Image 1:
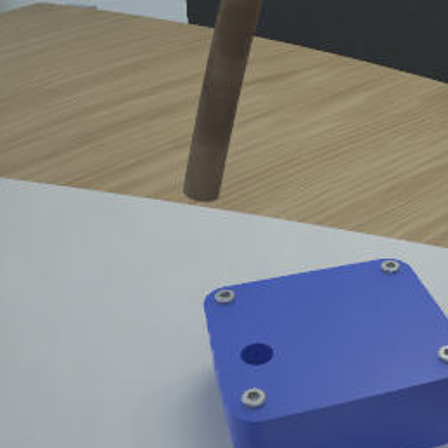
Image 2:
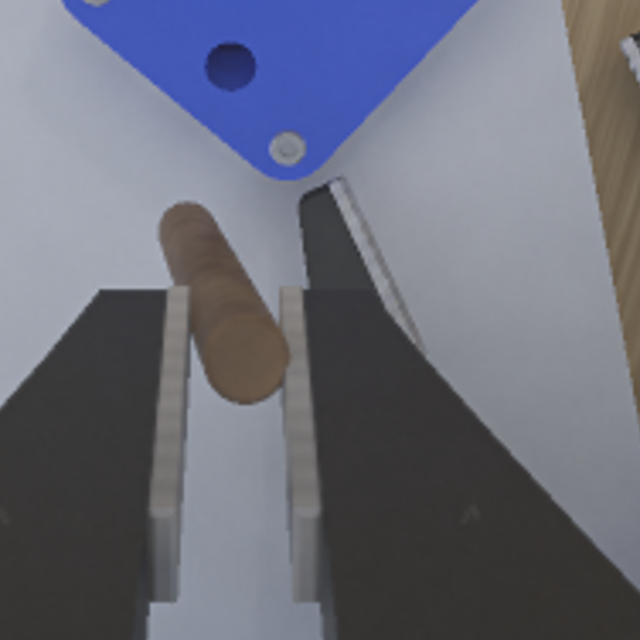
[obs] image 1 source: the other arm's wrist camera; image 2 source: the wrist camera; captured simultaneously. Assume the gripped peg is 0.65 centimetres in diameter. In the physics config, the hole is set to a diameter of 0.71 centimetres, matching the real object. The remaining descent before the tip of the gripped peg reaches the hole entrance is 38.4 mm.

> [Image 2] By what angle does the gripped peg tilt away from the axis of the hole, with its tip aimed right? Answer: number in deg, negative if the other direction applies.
-6.1

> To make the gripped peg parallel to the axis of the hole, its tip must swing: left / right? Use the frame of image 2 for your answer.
right

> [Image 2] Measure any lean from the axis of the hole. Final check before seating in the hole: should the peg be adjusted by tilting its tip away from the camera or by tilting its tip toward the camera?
It should be adjusted by tilting its tip 16.2° toward the camera.

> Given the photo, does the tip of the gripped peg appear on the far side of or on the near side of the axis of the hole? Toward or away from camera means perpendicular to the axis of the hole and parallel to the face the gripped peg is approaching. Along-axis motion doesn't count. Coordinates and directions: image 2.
far side
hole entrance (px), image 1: (257, 354)
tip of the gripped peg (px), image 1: (200, 196)
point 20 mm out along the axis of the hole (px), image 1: (248, 275)
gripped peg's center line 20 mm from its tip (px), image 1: (222, 84)
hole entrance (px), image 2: (230, 66)
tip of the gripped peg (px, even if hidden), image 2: (186, 230)
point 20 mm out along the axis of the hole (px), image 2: (230, 122)
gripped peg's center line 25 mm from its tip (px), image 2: (209, 279)
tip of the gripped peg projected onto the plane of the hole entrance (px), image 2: (196, 103)
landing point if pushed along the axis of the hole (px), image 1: (224, 360)
